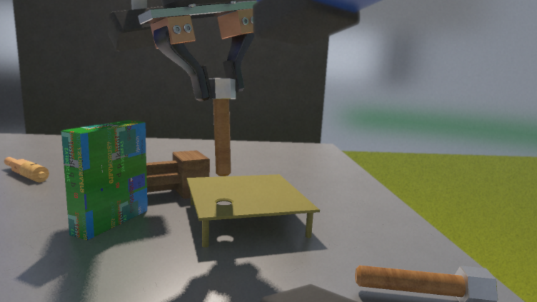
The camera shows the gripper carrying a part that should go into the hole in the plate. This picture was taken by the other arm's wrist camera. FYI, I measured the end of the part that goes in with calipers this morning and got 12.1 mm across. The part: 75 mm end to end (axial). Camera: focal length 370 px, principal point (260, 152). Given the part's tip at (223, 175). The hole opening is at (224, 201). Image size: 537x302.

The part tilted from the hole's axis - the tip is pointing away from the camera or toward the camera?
toward

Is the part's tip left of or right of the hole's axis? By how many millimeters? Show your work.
Tip at (223, 175), hole at (224, 201)
Gap along the axis ≈ 19.3 mm
Pushed straight in, it lands at (222, 198)
Its miss has a component of 1.3 px left
Scale that way ≈ 1.27 px/mm
Offset = 1.3 / 1.27 = 1.0 mm
=> left, 1.0 mm

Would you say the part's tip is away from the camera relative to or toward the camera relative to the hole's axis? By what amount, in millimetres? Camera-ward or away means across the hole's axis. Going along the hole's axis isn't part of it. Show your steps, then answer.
Tip at (223, 175), hole at (224, 201)
Gap along the axis ≈ 19.3 mm
Pushed straight in, it lands at (222, 198)
Its miss has a component of 3.0 px away from the camera
Scale that way ≈ 0.45 px/mm
Offset = 3.0 / 0.45 = 6.7 mm
=> away, 6.7 mm

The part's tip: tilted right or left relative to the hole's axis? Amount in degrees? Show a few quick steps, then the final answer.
Tip at (223, 175)
50 mm back along its center line: (221, 111)
If it were straight, that would be at (224, 112)
The difference has a component of 3.5 px left
At about 1.32 px/mm, that's 3.5 / 1.32 = 2.7 mm
Its top leans asin(2.7 / 50) = 3° that way, so its tip points right
=> right, 3°

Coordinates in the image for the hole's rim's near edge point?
(224, 204)

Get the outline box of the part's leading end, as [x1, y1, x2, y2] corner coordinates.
[218, 174, 228, 176]

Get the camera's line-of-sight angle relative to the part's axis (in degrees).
79°

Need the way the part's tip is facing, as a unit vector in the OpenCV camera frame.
[0.02, 0.99, 0.14]
